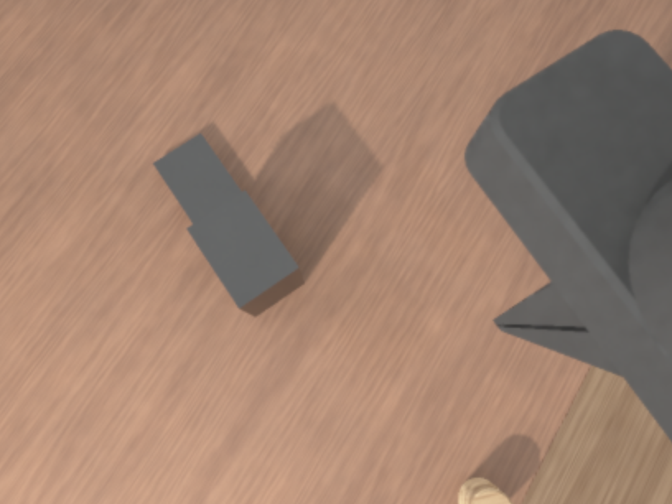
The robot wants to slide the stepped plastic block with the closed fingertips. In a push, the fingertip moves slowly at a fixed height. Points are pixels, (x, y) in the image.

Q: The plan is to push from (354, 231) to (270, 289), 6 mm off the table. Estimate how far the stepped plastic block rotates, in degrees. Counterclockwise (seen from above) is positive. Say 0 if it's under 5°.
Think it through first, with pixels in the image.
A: In the image, it goes mostly left.
The center of mass is at (242, 245). Projected to the push's height, it's at (247, 252).
The push's line passes below the center of mass.
Pushing left, below the center of mass, turns it clockwise.
Answer: -24
